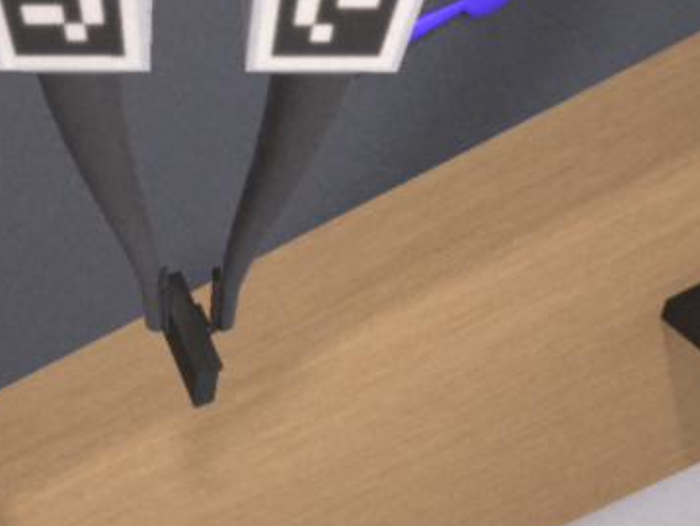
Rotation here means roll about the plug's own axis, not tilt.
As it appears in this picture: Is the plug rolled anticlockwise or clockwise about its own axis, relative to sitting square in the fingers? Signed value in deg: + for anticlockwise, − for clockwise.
21
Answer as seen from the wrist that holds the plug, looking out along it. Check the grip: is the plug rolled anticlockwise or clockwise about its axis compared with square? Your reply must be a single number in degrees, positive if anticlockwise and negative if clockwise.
21
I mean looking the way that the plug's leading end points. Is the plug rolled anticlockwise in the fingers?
yes
